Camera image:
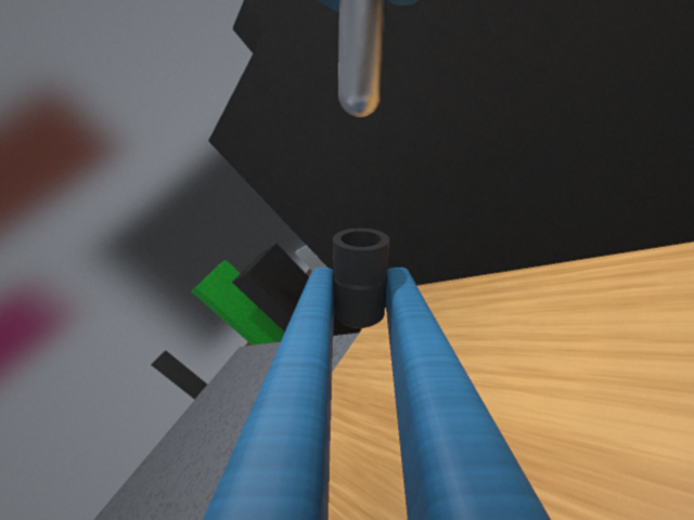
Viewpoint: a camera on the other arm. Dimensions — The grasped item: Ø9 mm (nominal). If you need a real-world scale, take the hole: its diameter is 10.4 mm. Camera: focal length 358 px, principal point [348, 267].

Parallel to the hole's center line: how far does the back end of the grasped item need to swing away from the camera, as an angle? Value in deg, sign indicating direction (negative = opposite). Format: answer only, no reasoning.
-3
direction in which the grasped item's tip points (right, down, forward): [-0.03, 0.91, 0.42]
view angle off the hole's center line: 67°
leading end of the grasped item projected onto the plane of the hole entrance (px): [357, 242]

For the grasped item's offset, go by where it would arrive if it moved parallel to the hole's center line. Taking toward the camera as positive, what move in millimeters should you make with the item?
-3 mm

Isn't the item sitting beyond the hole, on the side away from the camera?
No
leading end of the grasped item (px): [359, 116]
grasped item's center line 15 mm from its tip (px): [362, 33]
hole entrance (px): [361, 238]
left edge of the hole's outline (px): [340, 238]

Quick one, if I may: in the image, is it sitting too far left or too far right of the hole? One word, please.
left

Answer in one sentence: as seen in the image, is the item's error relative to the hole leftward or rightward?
Its error is leftward.
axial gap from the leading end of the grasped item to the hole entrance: 0.029 m

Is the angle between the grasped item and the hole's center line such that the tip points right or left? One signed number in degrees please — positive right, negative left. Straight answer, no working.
-1

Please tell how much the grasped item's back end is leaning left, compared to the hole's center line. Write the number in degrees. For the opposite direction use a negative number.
-1
